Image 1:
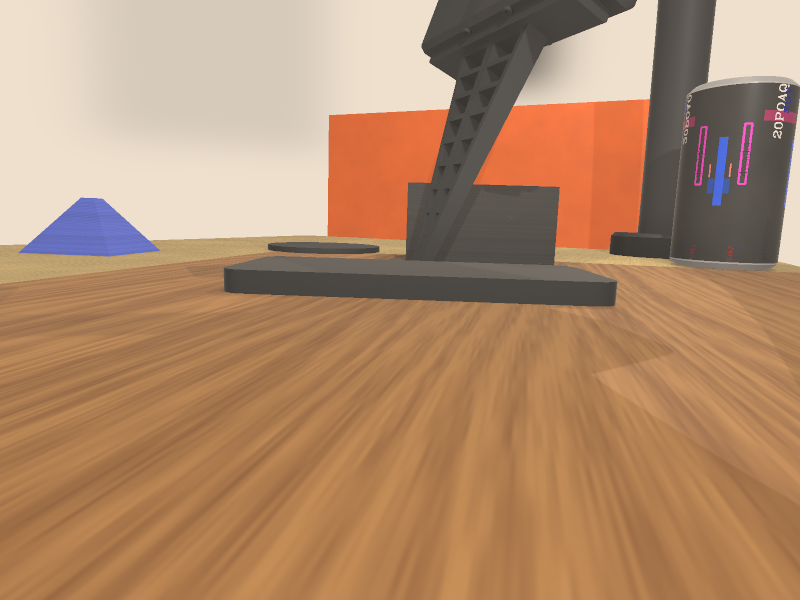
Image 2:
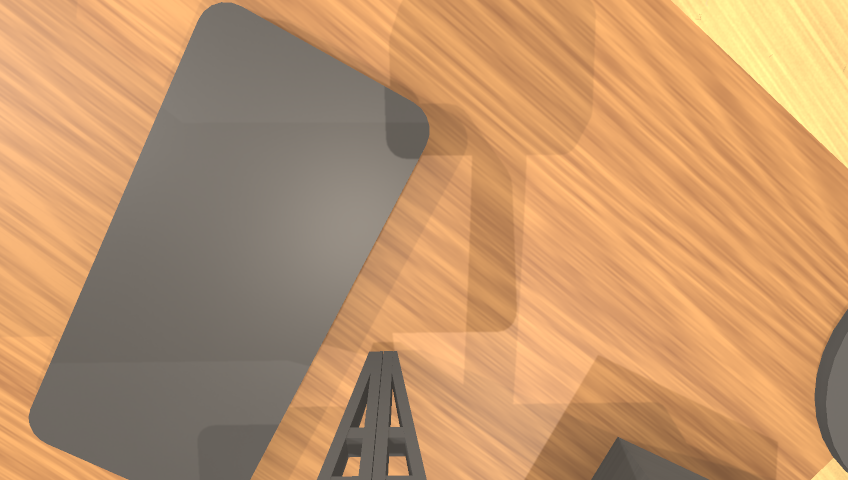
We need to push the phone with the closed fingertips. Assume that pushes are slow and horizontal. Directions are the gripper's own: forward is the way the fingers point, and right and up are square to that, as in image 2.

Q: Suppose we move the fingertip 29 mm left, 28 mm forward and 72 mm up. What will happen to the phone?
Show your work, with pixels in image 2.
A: The push goes from (383, 359) to (271, 89).
In image 2, it goes mostly up.
The center of mass is at (226, 279).
The push's line passes right of the center of mass.
Pushing up, right of the center of mass, turns it counterclockwise.
Answer: It slides, and turns counterclockwise by about 30° (seen from above).
